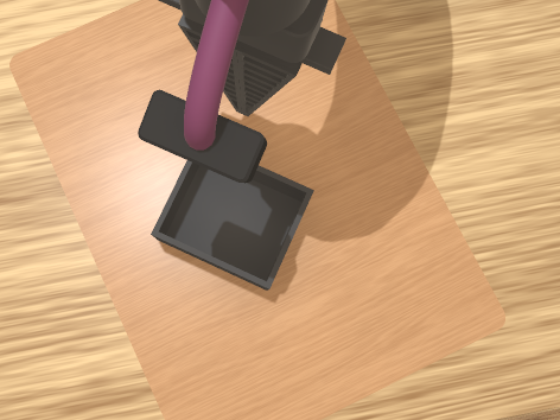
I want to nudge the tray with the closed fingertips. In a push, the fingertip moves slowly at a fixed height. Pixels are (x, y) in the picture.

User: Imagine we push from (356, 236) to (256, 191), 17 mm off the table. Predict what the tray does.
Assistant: It slides, and turns counterclockwise by about 20° (seen from above).
